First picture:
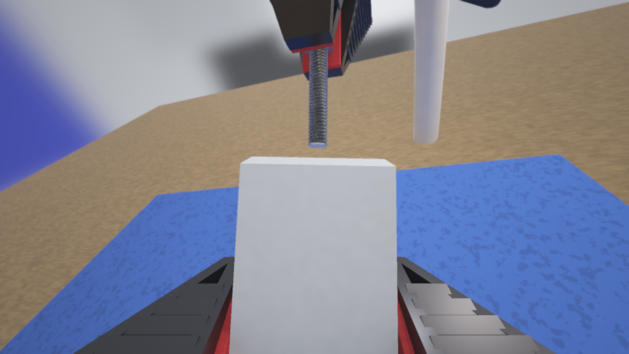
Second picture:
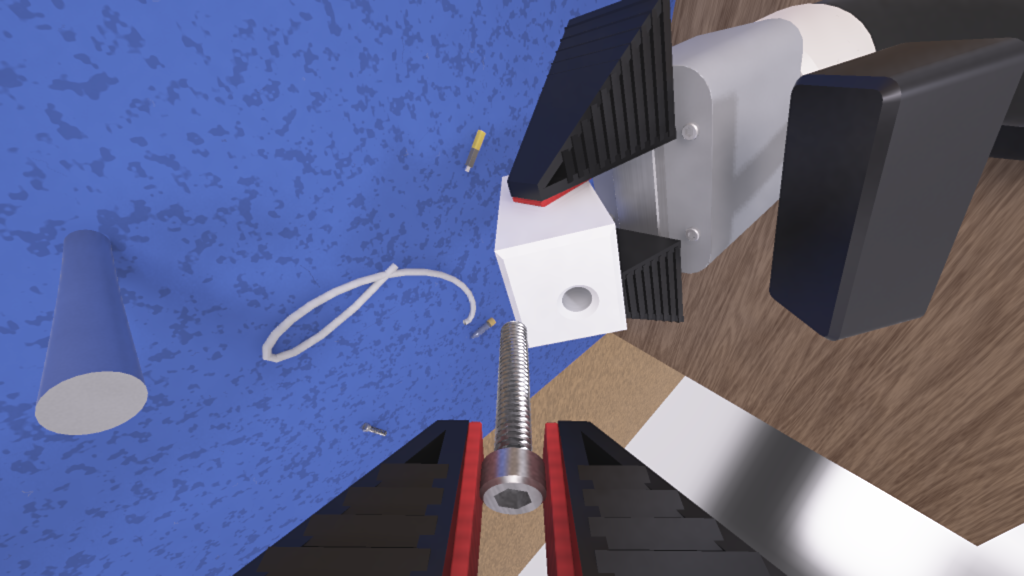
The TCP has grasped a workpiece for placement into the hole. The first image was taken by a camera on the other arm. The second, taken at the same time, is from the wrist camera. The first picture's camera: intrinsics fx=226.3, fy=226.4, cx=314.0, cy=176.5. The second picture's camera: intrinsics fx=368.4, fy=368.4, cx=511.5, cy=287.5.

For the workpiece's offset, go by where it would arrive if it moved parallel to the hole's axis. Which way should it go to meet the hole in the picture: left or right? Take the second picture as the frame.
Right
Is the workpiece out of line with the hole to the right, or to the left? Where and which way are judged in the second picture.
left
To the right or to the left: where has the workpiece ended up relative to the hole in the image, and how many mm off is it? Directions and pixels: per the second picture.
To the left, 15.1 mm
